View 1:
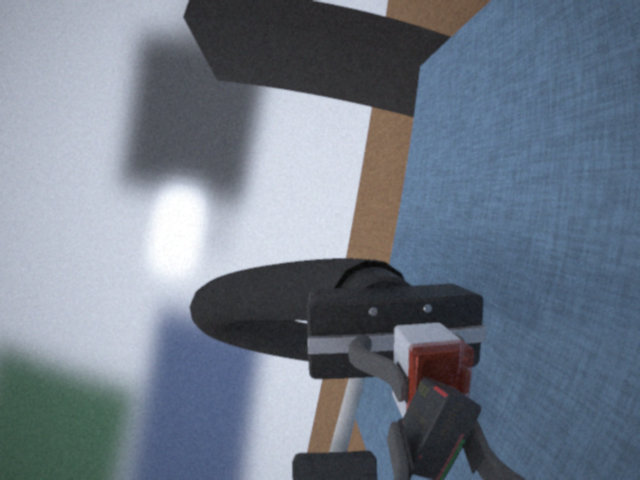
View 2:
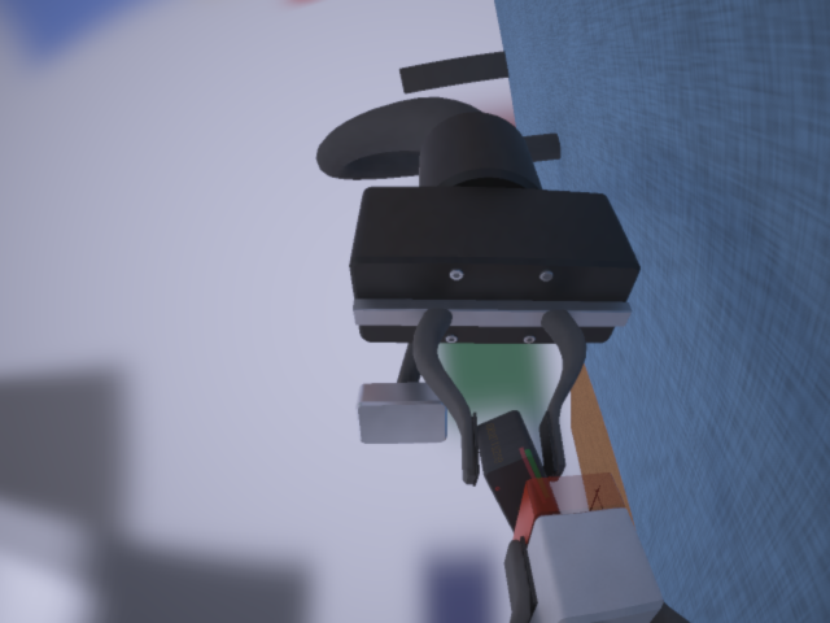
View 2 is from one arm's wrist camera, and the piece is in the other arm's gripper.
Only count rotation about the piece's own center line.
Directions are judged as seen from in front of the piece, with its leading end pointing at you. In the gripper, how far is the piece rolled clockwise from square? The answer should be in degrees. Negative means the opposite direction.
-26
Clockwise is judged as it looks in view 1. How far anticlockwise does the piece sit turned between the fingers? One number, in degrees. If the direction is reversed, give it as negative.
-26
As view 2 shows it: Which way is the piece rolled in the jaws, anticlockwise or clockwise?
Anticlockwise
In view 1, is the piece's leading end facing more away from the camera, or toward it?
Away
